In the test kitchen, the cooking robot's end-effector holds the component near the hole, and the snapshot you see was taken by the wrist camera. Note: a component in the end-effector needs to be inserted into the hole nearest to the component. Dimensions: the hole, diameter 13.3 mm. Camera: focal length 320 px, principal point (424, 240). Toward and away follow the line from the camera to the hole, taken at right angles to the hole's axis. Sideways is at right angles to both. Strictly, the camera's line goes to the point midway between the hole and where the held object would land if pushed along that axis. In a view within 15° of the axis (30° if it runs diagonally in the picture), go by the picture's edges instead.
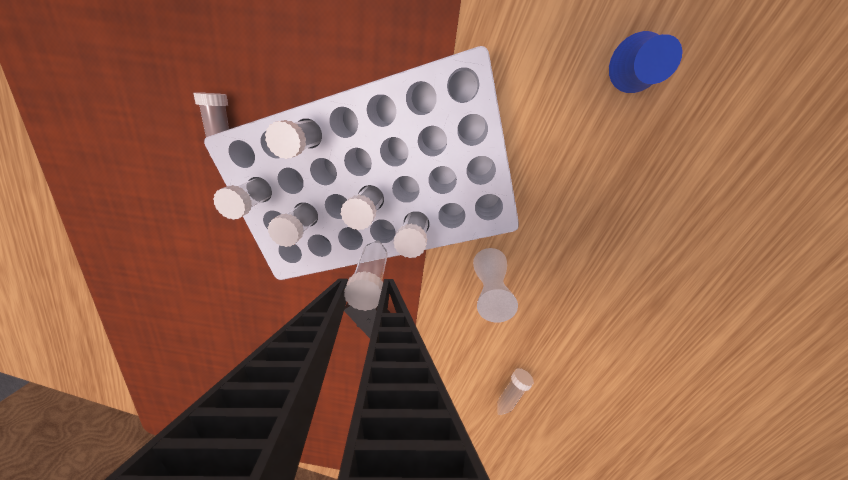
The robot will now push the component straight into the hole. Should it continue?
Not yet. Swing the component's rear end 7° left, pivoting on its tip. Shift the component 0.7 mm left and 1.4 mm toward the camera. Then slide it straight in.
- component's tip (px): (377, 243)
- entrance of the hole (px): (382, 231)
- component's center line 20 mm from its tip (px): (371, 265)
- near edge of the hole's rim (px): (388, 221)
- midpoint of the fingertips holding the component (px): (366, 285)
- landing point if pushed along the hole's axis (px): (382, 234)
